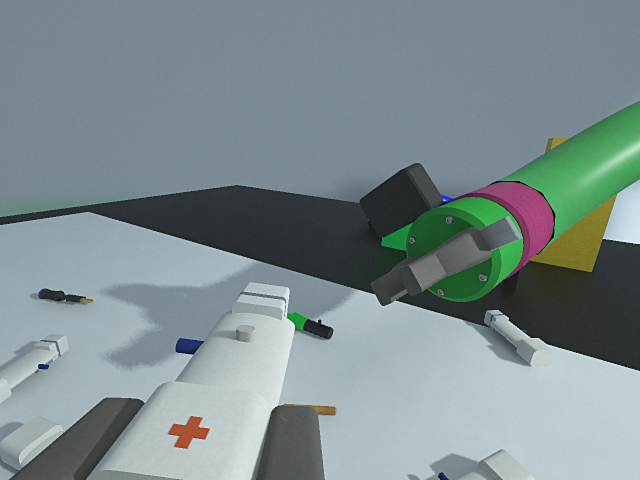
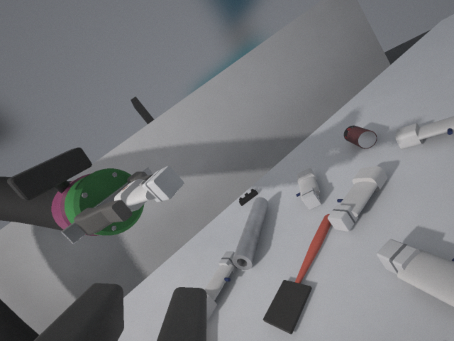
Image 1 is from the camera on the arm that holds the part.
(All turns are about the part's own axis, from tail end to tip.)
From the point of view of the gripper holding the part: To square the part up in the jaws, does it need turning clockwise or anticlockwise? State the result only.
Anticlockwise

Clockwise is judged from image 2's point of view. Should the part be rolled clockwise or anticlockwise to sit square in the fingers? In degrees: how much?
5° clockwise

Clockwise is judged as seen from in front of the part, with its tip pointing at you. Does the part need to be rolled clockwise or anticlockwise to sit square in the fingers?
Clockwise
